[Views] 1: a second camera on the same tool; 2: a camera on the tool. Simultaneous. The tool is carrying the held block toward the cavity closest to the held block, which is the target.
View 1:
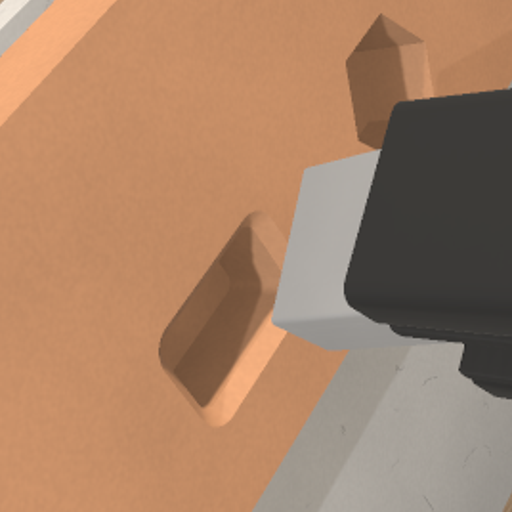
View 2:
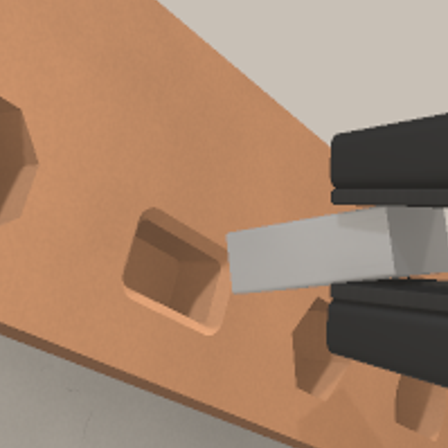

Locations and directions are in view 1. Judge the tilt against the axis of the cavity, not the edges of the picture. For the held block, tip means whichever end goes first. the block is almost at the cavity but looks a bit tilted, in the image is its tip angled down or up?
its tip is angled down.
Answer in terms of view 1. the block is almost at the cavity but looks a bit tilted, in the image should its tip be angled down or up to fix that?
its tip should be angled up.
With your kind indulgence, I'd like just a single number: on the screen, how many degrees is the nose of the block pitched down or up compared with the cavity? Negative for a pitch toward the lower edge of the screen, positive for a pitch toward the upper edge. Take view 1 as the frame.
-7°
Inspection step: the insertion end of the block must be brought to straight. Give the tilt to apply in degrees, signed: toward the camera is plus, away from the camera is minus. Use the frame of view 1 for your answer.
6°
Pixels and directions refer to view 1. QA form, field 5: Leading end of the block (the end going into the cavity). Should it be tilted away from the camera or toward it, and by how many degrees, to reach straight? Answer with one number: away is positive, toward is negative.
-6°
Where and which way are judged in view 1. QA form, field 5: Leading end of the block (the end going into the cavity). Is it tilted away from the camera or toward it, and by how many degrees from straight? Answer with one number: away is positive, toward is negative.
6°
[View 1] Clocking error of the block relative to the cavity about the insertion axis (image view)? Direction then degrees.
CCW 23 deg
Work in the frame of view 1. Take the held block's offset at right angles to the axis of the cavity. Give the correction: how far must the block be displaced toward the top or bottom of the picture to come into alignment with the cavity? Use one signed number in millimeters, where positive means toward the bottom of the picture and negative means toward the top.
+8 mm
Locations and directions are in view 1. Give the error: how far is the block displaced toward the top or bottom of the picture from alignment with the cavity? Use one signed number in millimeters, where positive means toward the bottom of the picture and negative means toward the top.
-8 mm
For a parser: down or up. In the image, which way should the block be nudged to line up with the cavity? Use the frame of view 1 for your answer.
down
